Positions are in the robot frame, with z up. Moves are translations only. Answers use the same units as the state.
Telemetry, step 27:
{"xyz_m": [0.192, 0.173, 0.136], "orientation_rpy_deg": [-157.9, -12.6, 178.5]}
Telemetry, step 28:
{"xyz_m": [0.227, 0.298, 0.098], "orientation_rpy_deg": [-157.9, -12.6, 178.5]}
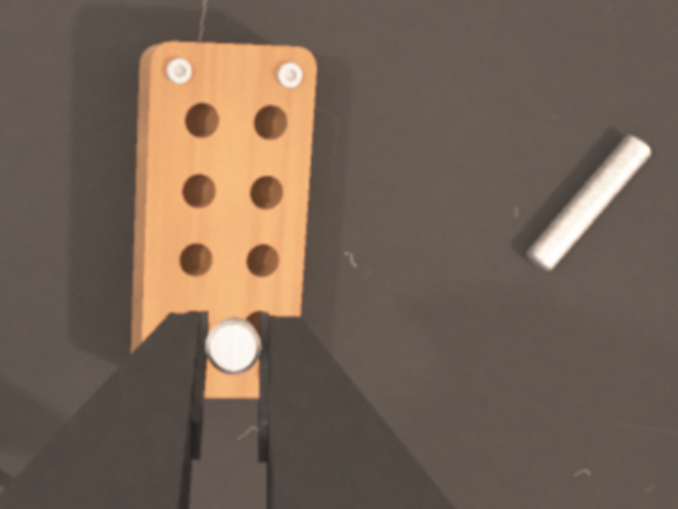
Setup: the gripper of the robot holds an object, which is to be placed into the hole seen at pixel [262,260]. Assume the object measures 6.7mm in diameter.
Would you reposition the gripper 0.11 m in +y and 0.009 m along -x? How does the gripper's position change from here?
[-0.009, 0.110, 0.000]
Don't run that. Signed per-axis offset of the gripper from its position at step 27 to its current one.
[0.035, 0.125, -0.038]
